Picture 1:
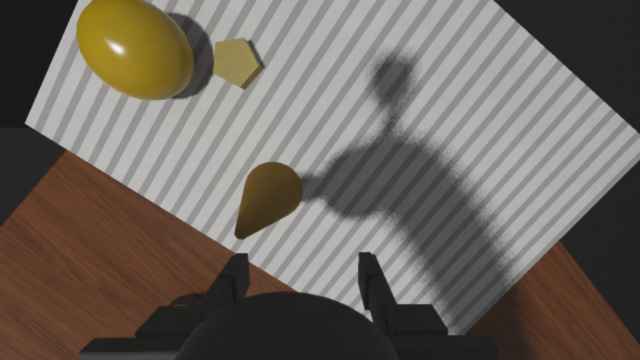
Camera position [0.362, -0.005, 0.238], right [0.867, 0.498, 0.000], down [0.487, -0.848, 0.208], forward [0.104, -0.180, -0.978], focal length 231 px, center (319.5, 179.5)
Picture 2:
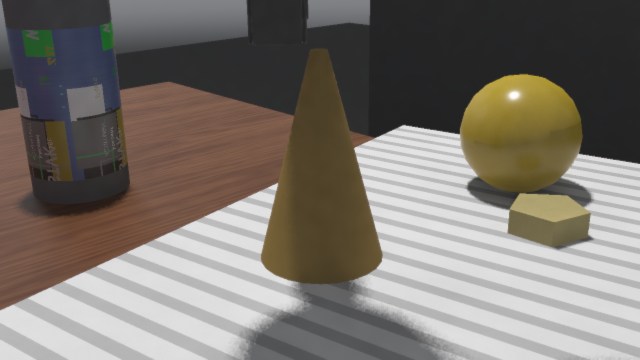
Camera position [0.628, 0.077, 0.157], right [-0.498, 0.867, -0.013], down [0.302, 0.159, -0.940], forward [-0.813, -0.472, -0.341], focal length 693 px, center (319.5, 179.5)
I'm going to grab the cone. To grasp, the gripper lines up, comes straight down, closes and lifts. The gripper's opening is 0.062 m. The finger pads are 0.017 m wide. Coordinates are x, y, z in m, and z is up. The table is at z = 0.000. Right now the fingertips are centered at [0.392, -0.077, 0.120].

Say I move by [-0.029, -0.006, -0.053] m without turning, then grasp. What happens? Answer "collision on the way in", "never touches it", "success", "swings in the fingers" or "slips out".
success
